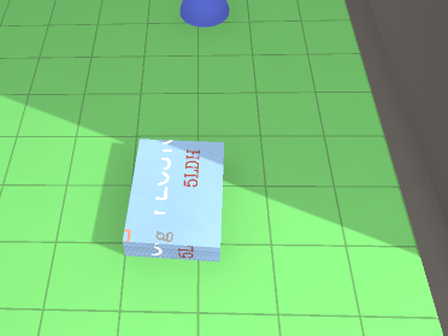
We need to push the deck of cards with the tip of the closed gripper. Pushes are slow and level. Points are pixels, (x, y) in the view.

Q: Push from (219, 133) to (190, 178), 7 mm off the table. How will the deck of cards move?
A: It slides along with almost no turn.
